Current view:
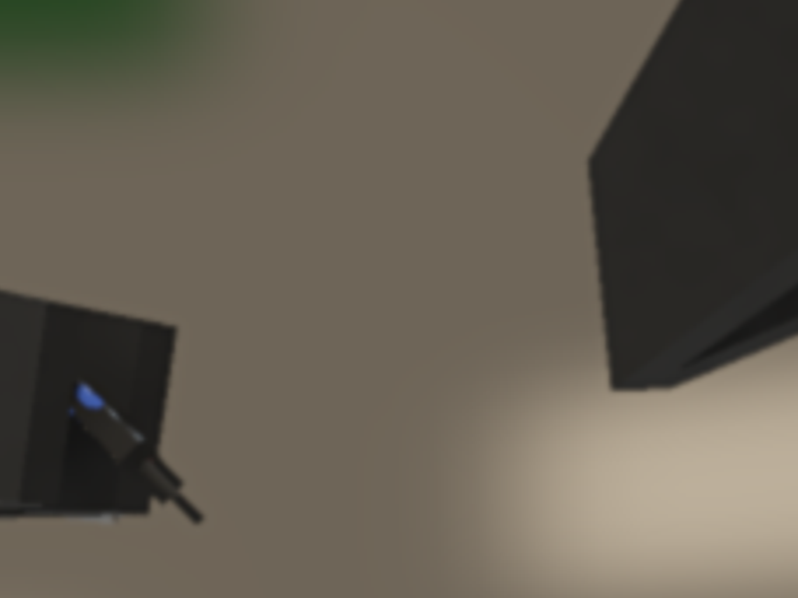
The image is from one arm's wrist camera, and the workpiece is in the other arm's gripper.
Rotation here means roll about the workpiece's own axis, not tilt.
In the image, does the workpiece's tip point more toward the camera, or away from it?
toward
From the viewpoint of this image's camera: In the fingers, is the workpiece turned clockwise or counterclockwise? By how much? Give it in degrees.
29.2° clockwise
